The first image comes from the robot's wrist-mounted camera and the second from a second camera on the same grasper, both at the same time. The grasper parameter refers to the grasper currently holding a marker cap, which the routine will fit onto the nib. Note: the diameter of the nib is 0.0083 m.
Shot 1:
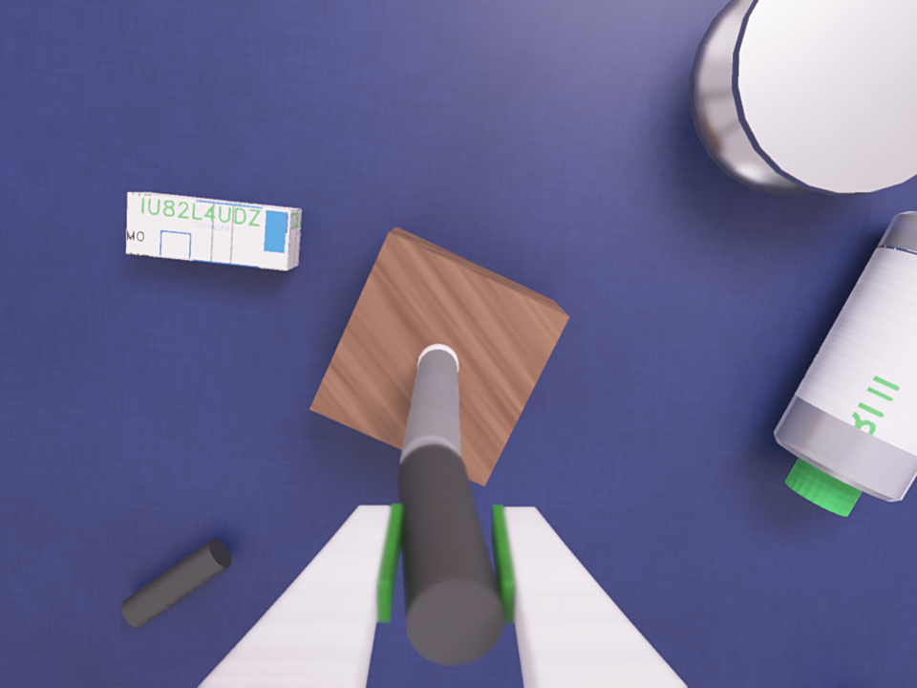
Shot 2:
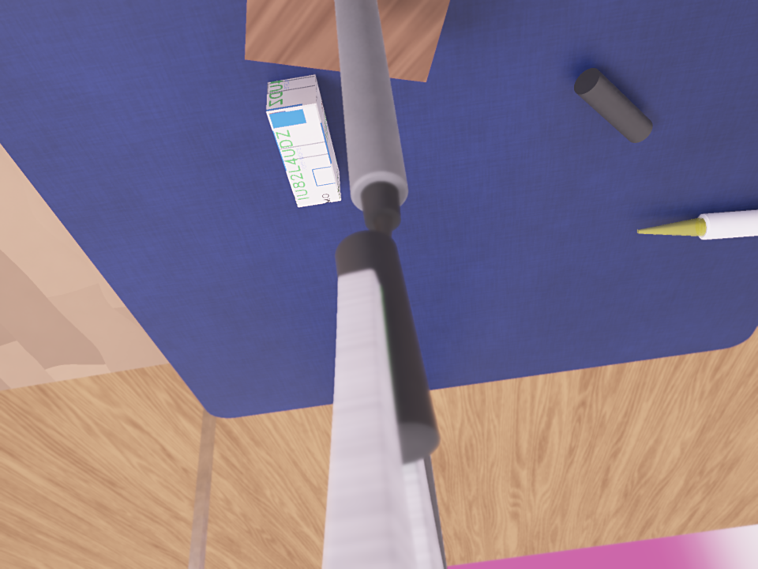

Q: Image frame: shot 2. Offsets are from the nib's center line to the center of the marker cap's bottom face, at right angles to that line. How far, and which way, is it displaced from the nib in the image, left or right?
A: 4.1 mm left
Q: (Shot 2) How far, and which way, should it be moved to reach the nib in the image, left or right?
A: 4.1 mm right
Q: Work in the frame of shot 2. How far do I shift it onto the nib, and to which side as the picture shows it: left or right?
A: 4.1 mm to the right
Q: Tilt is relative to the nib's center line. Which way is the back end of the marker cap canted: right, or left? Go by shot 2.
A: It's canted right.
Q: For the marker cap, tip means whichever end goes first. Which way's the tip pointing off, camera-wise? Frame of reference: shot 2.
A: Away from the camera.
